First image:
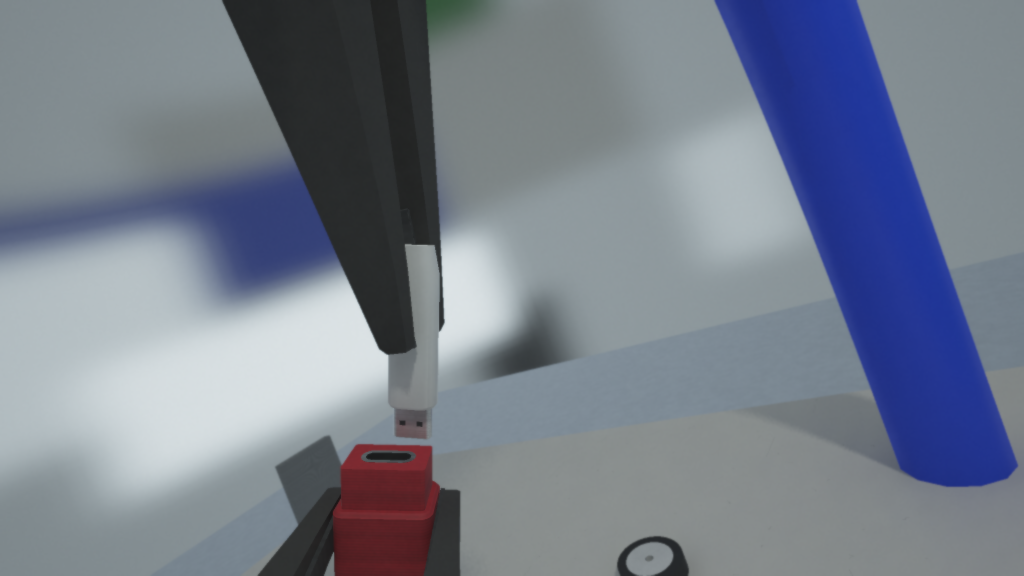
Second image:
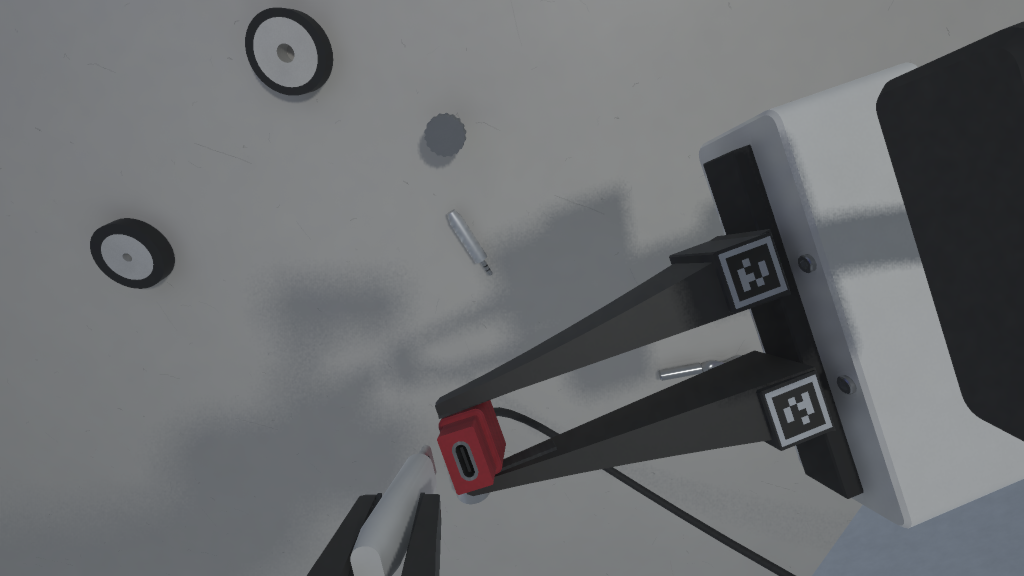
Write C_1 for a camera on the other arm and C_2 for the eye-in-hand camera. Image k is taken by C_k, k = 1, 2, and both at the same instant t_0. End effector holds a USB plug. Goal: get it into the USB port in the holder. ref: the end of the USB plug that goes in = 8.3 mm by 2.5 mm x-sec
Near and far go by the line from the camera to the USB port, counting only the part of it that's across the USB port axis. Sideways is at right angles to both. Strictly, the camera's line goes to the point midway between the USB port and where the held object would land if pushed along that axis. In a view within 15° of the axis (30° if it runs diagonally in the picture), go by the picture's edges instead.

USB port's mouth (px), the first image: [388, 456]
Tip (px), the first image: [412, 436]
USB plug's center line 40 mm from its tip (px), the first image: [414, 248]
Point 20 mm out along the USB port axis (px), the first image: [387, 356]
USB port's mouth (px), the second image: [465, 461]
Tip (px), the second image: [429, 460]
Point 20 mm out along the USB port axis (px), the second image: [450, 504]
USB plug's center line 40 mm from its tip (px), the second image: [369, 567]
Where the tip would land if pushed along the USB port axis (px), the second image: [429, 460]
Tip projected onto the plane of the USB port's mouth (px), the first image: [412, 437]

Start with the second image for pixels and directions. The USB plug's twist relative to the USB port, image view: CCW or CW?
CW

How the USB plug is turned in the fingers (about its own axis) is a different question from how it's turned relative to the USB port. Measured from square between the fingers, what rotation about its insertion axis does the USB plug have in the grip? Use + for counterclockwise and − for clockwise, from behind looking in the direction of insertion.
12°

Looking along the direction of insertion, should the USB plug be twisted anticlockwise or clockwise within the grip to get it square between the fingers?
clockwise

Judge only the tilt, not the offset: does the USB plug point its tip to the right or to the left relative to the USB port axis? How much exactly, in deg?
Right, 1 deg

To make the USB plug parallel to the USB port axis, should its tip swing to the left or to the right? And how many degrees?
Left, 1 deg

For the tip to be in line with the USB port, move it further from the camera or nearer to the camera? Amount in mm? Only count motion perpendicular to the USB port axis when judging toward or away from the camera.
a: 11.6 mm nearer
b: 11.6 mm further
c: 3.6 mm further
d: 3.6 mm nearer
d

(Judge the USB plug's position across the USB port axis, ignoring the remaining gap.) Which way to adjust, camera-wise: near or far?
Near.
